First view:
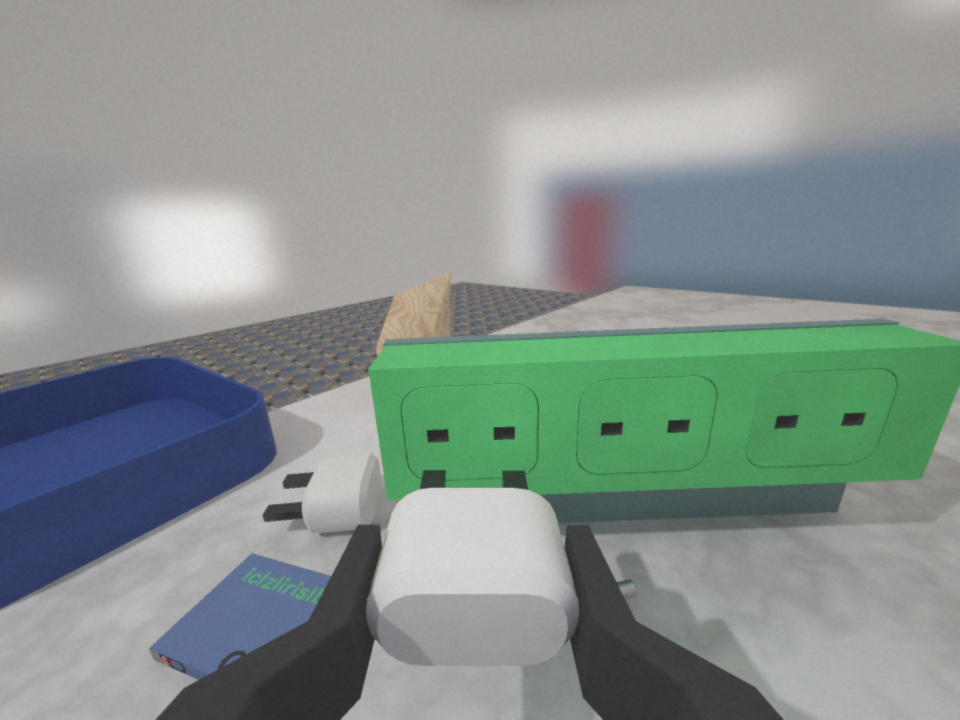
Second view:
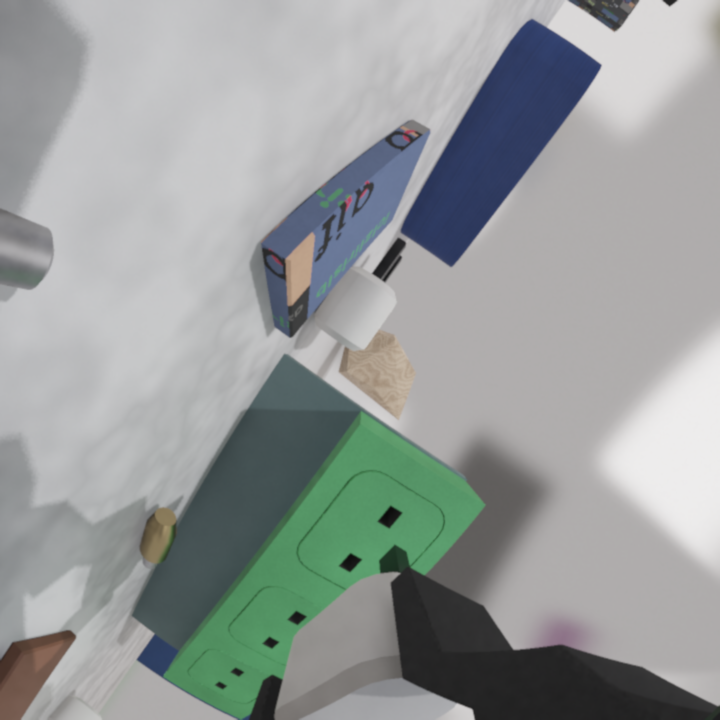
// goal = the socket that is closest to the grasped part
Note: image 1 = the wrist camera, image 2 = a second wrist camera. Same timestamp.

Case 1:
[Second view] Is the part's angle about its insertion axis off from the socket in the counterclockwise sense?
No.

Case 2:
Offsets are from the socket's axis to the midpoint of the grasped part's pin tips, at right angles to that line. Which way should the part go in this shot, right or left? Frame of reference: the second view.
It should go right.
